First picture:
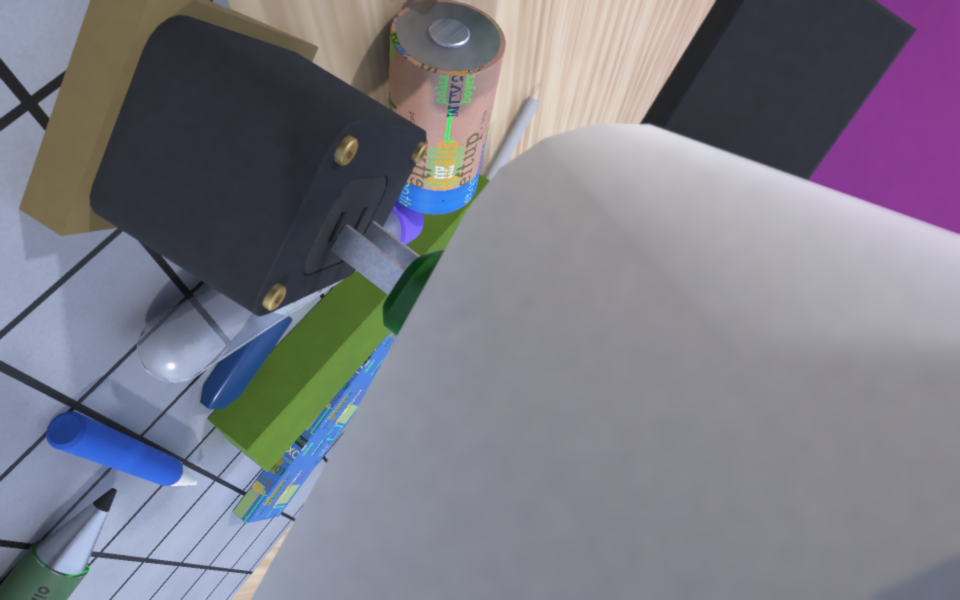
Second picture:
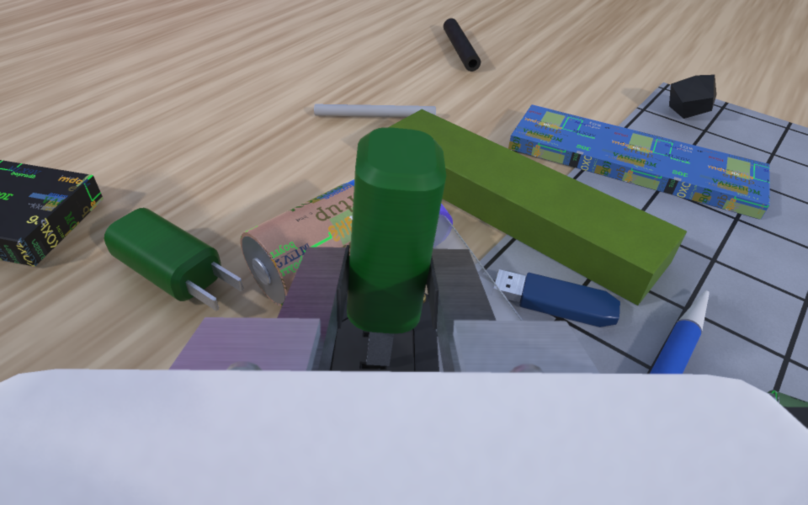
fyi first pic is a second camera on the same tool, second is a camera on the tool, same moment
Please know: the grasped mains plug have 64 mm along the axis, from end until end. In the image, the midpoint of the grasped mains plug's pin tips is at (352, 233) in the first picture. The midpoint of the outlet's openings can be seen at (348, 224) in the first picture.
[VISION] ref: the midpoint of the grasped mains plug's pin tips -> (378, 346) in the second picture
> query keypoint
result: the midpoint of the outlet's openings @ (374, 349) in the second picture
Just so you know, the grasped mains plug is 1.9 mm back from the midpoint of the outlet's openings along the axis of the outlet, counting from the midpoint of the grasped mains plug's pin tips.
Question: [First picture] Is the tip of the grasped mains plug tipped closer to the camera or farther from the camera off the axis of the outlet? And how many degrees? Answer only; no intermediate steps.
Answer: 4° farther

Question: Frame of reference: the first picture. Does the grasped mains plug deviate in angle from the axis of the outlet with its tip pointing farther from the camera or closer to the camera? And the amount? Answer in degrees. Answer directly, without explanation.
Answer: 4° farther

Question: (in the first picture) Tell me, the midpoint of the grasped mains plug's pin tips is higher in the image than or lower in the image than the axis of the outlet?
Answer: Lower

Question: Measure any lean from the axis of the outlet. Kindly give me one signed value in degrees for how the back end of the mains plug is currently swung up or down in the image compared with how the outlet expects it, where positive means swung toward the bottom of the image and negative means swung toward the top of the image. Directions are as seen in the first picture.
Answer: +6°
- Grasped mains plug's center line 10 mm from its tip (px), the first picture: (387, 261)
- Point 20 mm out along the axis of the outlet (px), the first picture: (426, 272)
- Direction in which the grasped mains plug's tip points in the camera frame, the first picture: [-0.79, -0.60, 0.12]
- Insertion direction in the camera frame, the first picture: [-0.85, -0.52, 0.05]
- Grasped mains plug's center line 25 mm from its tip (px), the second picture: (386, 282)
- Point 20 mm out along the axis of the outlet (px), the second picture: (374, 295)
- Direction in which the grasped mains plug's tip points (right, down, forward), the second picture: [-0.11, 0.76, 0.64]
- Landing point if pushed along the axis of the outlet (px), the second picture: (378, 350)
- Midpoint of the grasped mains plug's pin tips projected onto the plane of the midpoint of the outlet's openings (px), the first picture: (344, 229)

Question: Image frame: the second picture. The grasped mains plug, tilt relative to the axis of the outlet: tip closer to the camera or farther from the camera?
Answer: Farther

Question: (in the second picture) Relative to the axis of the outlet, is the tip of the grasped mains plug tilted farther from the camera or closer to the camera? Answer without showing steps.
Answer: Farther

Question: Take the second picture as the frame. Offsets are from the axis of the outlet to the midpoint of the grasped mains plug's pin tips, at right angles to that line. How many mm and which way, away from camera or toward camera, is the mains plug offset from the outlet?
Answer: 0.7 mm toward the camera.

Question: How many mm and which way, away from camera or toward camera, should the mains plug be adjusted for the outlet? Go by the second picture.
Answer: 0.7 mm away from the camera.

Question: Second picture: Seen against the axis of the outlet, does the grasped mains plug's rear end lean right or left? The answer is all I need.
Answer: Right
